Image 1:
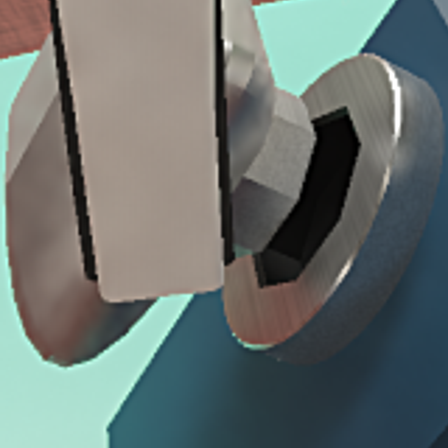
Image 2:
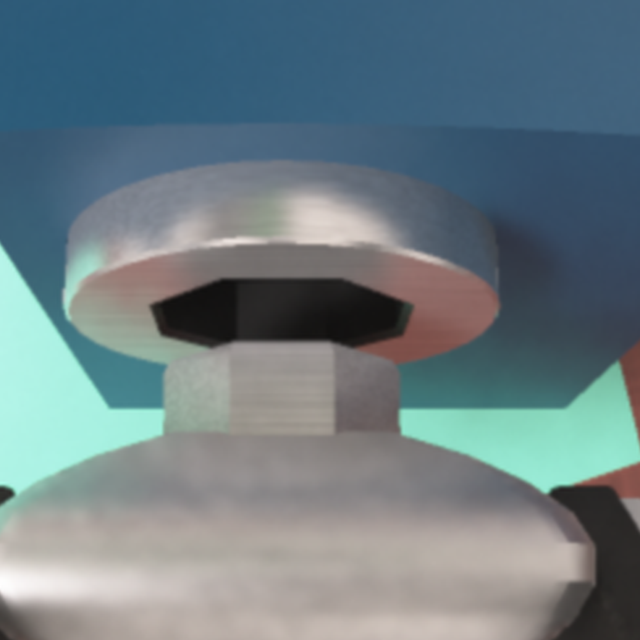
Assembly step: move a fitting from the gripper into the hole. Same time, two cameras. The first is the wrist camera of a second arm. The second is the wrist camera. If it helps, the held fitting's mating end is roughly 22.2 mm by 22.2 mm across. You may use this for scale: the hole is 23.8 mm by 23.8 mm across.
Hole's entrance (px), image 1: (302, 197)
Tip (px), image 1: (268, 182)
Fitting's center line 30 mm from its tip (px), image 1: (66, 94)
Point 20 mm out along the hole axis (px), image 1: (172, 140)
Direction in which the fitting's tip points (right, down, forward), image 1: [0.81, 0.30, 0.51]
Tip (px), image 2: (281, 372)
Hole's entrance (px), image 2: (281, 320)
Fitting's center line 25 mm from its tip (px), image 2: (281, 628)
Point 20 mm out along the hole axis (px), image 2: (281, 520)
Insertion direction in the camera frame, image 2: [0.00, -0.99, 0.17]
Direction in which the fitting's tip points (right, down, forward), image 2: [0.00, -0.99, 0.17]
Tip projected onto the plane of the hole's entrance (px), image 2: (281, 320)
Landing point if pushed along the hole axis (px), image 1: (302, 197)
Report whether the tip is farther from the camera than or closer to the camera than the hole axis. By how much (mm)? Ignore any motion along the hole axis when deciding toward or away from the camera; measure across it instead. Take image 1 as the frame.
0.0 mm
